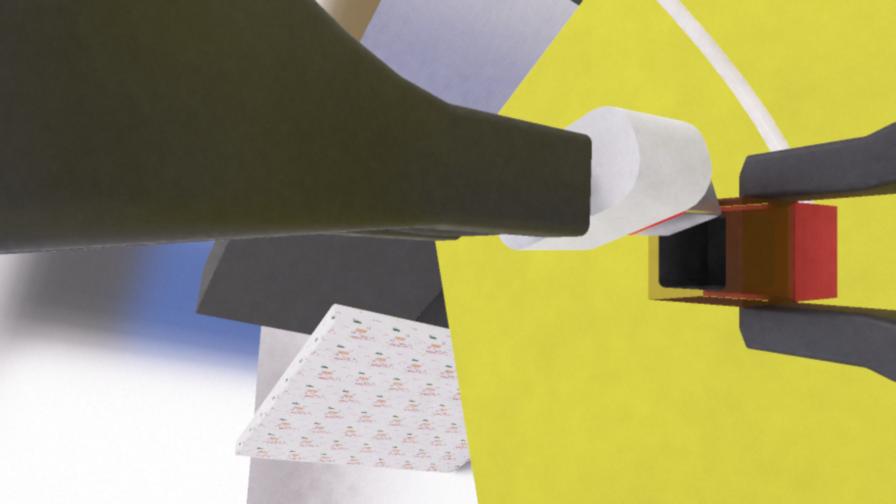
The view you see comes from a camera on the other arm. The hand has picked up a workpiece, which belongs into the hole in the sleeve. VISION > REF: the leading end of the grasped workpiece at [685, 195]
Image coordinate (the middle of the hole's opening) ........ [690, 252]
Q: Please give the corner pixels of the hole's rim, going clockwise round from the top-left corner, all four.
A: [658, 216], [726, 212], [726, 291], [658, 287]
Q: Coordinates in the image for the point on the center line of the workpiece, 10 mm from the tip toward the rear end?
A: [642, 191]
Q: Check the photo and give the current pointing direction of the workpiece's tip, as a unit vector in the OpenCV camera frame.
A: [0.83, 0.00, 0.56]
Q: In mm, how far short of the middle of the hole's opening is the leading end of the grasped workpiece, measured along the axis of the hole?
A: 0 mm
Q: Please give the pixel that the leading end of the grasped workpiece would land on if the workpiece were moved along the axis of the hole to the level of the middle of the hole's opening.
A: [685, 195]
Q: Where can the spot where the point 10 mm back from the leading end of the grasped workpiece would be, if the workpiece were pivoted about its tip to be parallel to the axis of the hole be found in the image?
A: [642, 191]
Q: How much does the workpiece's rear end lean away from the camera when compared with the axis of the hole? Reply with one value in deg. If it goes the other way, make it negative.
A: 0
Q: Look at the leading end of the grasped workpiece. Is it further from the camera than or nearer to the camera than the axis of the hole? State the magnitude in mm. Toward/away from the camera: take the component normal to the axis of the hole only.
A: 1 mm further
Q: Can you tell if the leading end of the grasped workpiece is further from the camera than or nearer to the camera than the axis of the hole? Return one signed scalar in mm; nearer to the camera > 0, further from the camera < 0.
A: -1
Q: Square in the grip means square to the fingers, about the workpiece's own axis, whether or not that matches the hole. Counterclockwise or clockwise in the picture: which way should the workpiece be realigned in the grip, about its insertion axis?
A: clockwise
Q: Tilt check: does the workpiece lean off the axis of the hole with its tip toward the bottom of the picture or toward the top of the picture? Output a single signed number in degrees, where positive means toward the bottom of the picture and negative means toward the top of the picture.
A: 0
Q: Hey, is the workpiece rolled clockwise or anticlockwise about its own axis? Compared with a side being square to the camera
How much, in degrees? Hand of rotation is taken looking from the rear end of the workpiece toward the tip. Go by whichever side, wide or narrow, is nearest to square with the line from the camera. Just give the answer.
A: 26° anticlockwise
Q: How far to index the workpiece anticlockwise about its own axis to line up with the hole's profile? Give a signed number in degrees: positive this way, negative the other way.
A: -17
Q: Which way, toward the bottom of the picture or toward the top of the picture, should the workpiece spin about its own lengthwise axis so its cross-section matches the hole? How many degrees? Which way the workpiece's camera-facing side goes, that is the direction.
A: 17° down
